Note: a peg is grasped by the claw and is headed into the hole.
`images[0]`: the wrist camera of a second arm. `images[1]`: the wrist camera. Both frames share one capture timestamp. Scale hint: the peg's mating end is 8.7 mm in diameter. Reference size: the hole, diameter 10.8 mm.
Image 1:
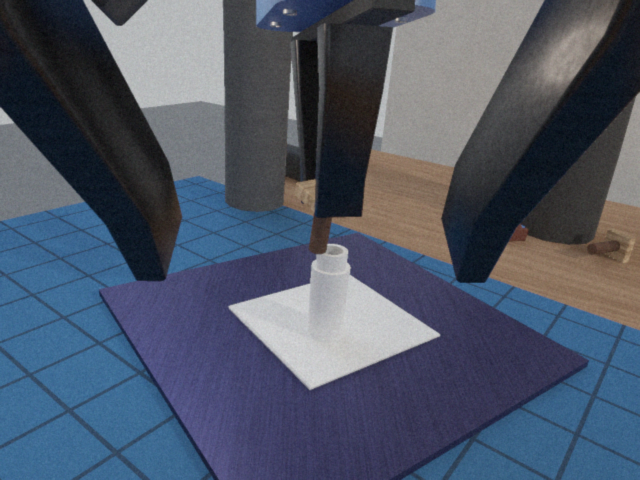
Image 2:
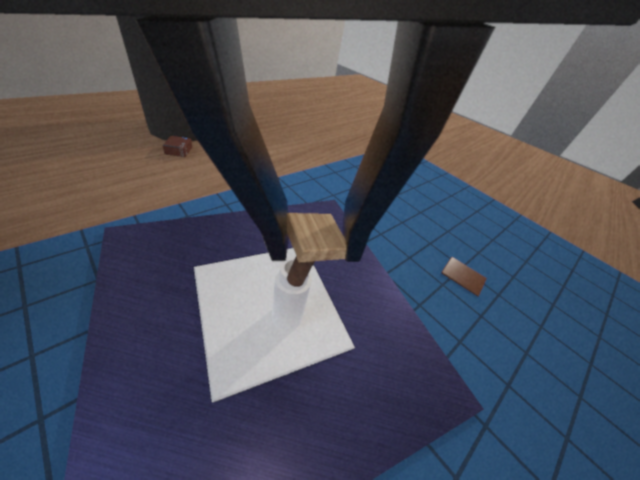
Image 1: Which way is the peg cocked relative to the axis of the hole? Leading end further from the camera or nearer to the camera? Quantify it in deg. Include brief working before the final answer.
If it were straight, the peg would be seen about 66° from end-on
It's seen about 56° from end-on
Its top leans 66 - 56 = 10° nearer to the camera, so its leading end points further from the camera
So: 10 deg further
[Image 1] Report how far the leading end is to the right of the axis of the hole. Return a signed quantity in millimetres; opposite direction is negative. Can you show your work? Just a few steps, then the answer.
Leading end at [317, 249], hole at [332, 250]
Gap along the axis ≈ 0.9 mm
Pushed straight in, it lands at [317, 251]
Its miss has a component of 14.9 px to the left
Scale that way ≈ 2.08 px/mm
Offset = 14.9 / 2.08 = 7.2 mm
So: -7.2
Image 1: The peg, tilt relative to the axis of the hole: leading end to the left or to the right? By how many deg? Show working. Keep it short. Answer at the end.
Leading end at [317, 249]
10 mm back along its center line: [320, 231]
If it were straight, that would be at [319, 229]
The difference has a component of 1.4 px to the right
At about 2.13 px/mm, that's 1.4 / 2.13 = 0.7 mm
Its top leans asin(0.7 / 10) = 4° that way, so its leading end points to the left
So: 4 deg left
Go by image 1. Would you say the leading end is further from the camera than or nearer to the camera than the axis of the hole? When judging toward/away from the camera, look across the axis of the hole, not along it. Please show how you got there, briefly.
Image 1: leading end at [317, 249], hole at [332, 250]
Image 2: leading end at [295, 279], hole at [295, 268]
Let g be the gap along the axis, d the offset away from image 1's camera, and s the offset to the right in image 1
s ≈ -7.2 mm
In image 1 it looks -0.2 mm out along the axis: 0.91 g + 0.41 d + 0.01 s = -0.2
In image 2 it looks 0.9 mm across the axis (right is positive): -0.98 d + 0.2 s = 0.9
Solving: g = 0.9 mm, d = -2.4 mm
So: Nearer
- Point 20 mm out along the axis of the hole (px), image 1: [336, 211]
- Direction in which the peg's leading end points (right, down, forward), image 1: [-0.13, 0.83, 0.54]
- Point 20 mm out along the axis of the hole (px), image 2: [300, 239]
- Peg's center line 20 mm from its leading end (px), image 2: [308, 251]
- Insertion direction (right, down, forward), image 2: [-0.17, 0.70, 0.69]
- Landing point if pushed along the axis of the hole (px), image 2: [295, 280]
